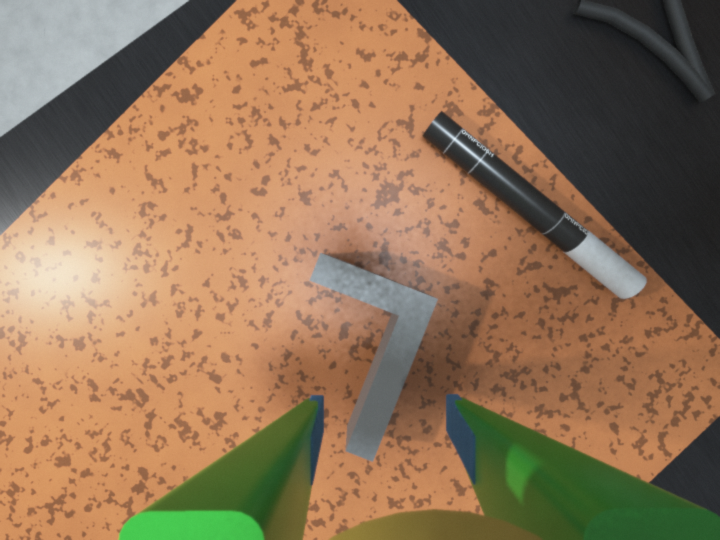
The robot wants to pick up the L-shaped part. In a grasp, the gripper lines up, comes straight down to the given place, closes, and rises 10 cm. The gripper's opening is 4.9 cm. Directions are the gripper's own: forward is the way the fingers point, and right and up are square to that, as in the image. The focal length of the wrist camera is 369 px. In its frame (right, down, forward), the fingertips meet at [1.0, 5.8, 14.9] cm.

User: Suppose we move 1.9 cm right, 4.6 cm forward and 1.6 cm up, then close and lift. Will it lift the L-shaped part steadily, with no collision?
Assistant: Yes

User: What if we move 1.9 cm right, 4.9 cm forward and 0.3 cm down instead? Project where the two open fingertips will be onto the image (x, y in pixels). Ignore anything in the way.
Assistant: [369, 381] and [460, 380]

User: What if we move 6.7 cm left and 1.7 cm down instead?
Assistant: [158, 455] and [279, 455]
